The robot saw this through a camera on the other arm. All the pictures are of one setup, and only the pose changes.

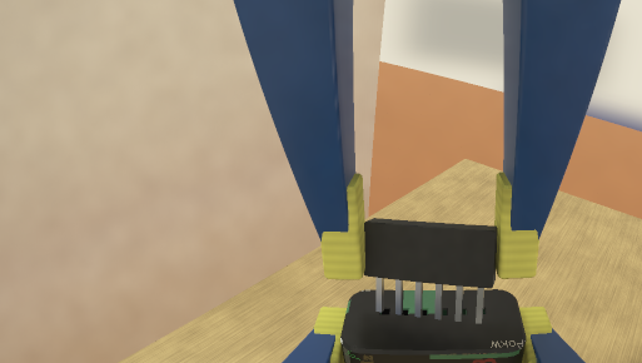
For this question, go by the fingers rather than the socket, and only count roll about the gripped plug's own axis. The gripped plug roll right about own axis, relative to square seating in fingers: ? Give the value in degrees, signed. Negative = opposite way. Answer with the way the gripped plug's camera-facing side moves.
-14
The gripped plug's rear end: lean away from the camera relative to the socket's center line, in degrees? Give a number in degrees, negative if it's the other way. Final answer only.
+21
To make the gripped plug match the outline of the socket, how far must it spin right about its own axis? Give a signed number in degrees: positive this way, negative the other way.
+14
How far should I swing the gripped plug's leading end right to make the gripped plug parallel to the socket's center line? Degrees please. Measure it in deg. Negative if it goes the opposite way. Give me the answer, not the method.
+1
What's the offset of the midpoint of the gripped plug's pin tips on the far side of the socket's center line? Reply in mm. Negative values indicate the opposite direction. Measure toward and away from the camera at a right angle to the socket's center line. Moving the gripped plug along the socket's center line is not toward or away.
-5.9
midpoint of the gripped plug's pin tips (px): x=428, y=317
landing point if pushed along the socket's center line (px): x=428, y=327
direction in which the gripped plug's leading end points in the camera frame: [-0.02, 1.00, 0.01]

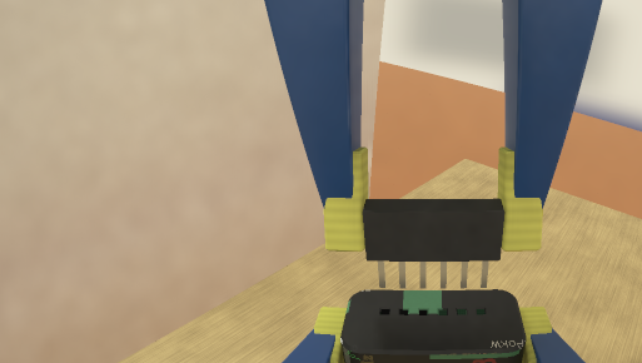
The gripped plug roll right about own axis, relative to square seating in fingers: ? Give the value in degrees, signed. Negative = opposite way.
0
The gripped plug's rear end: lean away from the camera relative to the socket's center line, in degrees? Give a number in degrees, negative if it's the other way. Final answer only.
0
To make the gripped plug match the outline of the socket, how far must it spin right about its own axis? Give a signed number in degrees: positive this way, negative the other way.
0
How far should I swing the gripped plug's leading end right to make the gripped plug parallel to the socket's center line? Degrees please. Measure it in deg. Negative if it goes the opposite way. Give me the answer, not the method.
0
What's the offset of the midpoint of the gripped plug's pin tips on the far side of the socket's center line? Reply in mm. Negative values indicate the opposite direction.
0.0
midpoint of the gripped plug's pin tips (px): x=433, y=286
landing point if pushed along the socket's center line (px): x=432, y=311
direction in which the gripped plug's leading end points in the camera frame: [0.00, 0.93, 0.37]

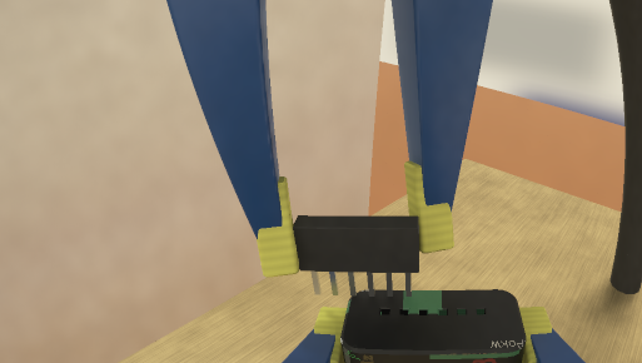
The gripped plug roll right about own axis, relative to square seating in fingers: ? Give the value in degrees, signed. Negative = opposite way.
-16
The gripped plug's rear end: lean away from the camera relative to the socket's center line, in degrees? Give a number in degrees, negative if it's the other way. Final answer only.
0
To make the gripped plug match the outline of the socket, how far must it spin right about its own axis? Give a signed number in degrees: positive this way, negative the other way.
-1
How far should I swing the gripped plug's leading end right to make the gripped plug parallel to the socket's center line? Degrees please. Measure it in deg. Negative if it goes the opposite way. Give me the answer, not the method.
0
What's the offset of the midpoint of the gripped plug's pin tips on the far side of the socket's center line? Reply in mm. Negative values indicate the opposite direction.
+8.0
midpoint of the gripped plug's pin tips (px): x=362, y=294
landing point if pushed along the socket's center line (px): x=363, y=295
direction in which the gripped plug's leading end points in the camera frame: [0.00, 0.93, 0.37]

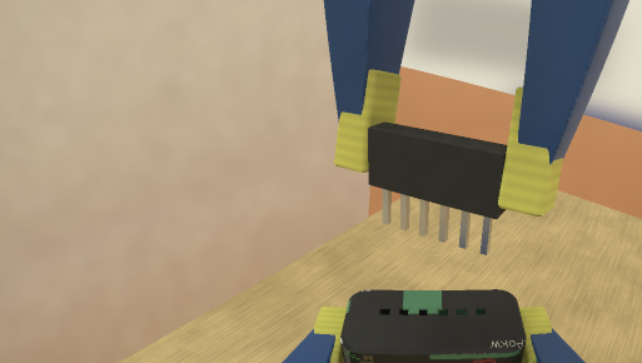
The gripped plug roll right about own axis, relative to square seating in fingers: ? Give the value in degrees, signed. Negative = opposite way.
0
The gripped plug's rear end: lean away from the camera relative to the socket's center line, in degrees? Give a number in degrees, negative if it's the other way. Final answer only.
+4
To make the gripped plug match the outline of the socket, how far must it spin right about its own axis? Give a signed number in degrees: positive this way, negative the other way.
+30
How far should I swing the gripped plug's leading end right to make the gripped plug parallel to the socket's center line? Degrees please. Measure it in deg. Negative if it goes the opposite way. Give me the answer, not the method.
+2
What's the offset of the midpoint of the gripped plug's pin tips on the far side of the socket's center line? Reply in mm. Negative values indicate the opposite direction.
-3.1
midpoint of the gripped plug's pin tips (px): x=433, y=237
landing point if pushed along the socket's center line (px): x=432, y=319
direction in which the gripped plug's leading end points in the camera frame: [-0.04, 0.95, 0.31]
